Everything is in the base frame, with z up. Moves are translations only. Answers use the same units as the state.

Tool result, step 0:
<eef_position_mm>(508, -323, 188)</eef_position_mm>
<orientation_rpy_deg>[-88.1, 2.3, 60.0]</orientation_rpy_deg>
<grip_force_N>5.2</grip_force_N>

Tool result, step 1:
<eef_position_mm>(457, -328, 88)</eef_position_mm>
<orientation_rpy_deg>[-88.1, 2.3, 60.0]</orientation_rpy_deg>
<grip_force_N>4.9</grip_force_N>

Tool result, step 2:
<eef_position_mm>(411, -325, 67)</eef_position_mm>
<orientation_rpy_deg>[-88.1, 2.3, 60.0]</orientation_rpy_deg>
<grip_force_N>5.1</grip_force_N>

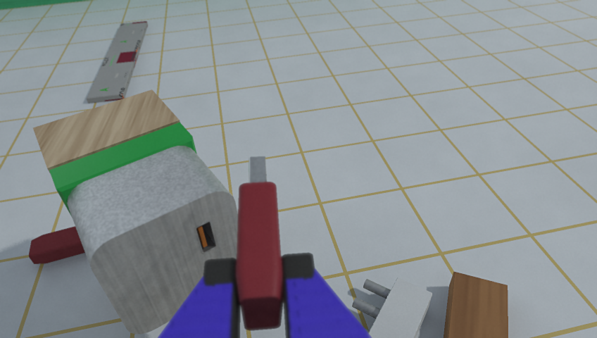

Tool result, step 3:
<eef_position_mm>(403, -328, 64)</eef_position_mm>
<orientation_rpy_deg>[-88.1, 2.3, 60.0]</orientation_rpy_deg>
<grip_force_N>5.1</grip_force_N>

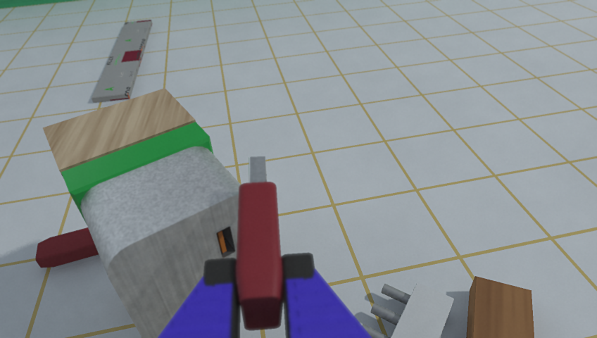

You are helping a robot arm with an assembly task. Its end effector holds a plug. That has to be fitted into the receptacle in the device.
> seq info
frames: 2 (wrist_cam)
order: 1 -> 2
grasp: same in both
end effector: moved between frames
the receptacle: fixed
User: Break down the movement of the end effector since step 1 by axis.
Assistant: (-54, 0, -24)
